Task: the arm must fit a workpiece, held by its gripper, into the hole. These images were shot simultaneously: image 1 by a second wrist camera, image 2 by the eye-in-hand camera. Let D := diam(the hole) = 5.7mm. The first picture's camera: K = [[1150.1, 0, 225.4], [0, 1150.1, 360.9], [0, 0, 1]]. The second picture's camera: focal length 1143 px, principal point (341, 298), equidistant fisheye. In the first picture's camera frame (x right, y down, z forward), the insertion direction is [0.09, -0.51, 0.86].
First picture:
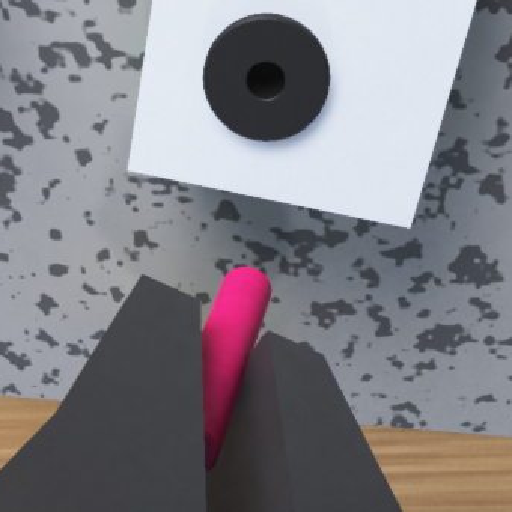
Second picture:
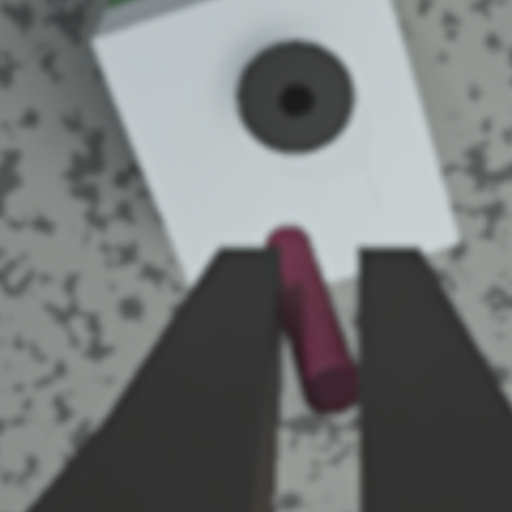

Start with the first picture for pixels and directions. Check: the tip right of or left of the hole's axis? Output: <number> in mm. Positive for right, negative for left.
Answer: 2.0
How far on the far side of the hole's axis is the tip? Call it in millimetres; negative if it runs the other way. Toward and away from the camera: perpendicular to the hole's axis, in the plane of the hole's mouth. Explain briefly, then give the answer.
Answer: The first picture: tip at (247, 288), hole at (265, 81)
The second picture: tip at (287, 244), hole at (296, 100)
Let g be the gap along the axis, d the offset away from the first picture's camera, and s the offset to the right in the first picture
s ≈ 2.0 mm
In the first picture it looks 21.8 mm out along the axis: 0.29 g + 0.96 d - 0.02 s = 21.8
In the second picture it looks 15.6 mm out along the axis: 0.33 g - 0.92 d + 0.21 s = 15.6
Solving: g = 59.4 mm, d = 4.8 mm
So: 4.8
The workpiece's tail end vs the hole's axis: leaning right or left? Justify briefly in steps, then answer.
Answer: Tip at (247, 288)
20 mm back along its center line: (212, 382)
If it were straight, that would be at (232, 384)
The difference has a component of 20.0 px left
At about 10.69 px/mm, that's 20.0 / 10.69 = 1.9 mm
Its tail end leans asin(1.9 / 20) = 5° that way, so its tip points right
So: left
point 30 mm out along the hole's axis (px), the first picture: (252, 150)
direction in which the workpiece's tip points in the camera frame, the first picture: [0.18, -0.49, 0.85]
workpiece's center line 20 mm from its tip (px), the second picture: (313, 329)
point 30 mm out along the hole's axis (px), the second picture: (305, 172)
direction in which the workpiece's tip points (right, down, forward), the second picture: [-0.16, -0.44, 0.88]
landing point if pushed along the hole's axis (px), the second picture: (274, 79)
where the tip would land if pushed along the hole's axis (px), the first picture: (274, 112)
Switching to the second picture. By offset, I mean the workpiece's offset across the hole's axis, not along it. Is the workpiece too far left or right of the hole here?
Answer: left
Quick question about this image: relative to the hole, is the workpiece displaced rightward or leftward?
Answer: It's displaced leftward.
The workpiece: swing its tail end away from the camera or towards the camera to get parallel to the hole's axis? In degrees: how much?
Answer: 2 deg away
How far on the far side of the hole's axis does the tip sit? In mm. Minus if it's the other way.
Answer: -4.0
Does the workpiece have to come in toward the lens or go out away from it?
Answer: out
